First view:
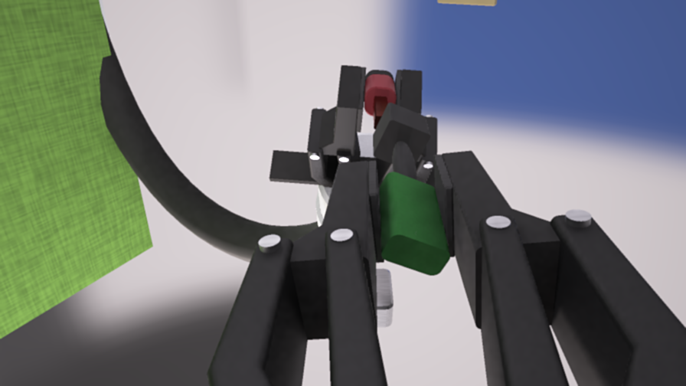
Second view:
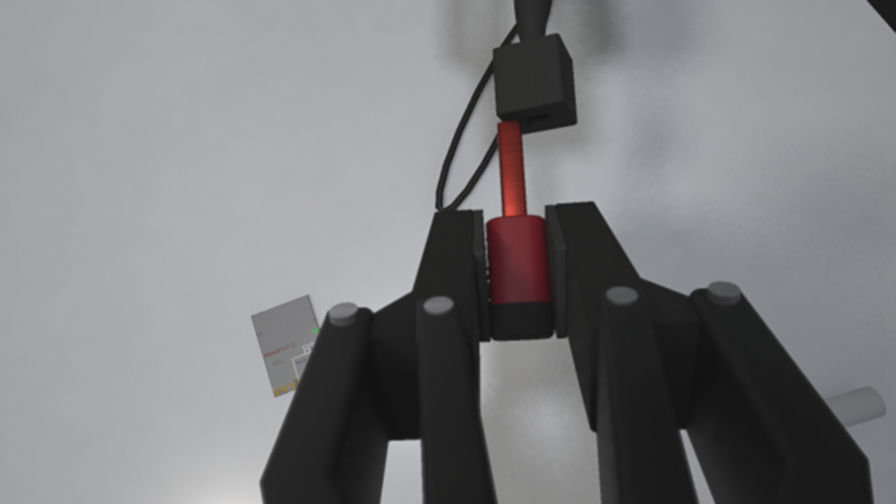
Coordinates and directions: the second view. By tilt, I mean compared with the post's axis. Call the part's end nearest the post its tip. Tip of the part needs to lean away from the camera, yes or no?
No
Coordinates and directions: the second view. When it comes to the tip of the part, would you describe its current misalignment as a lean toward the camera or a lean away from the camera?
Away
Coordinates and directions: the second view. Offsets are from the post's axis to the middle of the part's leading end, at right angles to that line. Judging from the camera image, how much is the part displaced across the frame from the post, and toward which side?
6.7 mm toward the right
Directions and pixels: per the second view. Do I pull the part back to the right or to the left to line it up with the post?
left
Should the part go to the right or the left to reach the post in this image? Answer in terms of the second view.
The left
